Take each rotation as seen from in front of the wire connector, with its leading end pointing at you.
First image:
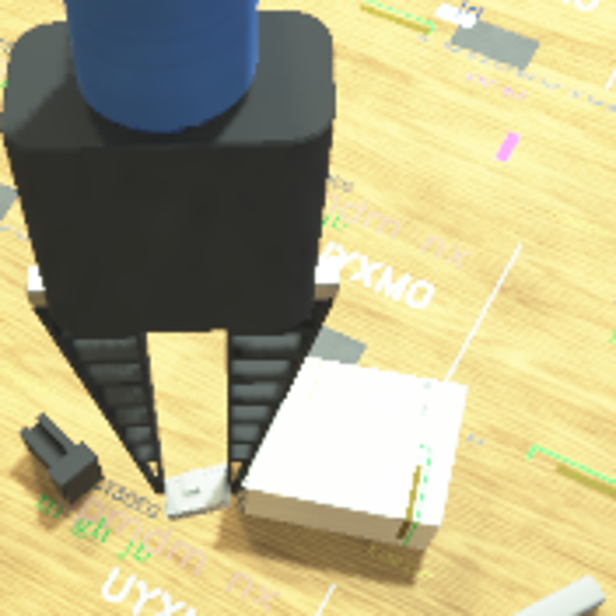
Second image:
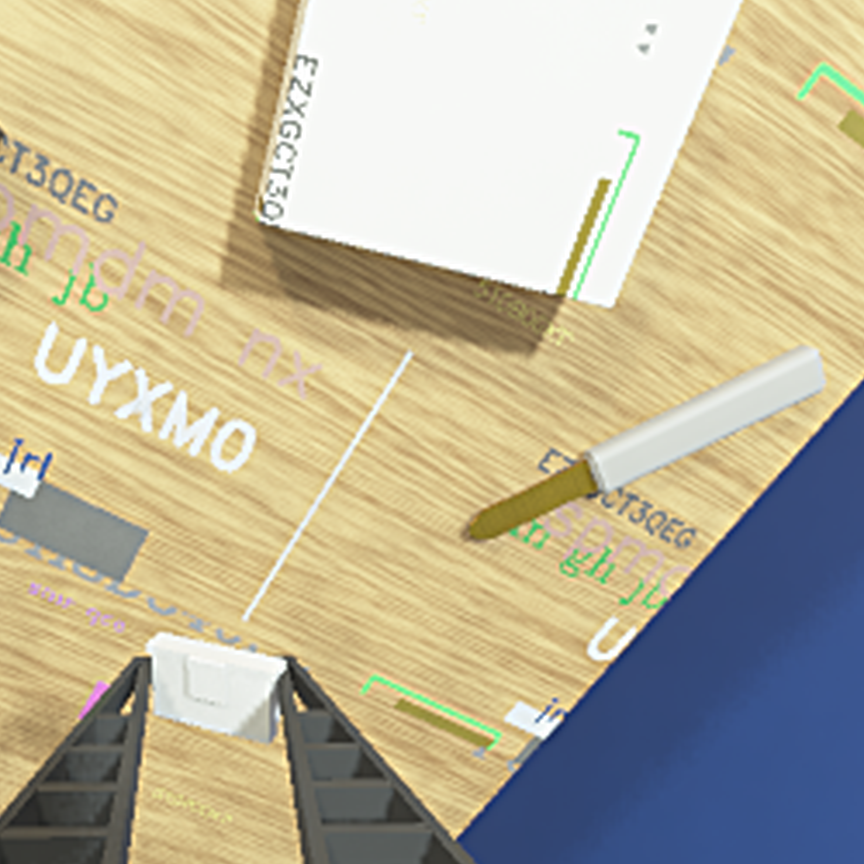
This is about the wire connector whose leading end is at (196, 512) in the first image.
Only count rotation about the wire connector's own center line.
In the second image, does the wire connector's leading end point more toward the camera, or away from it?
away

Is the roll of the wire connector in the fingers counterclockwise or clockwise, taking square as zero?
counterclockwise

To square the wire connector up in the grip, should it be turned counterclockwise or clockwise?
clockwise
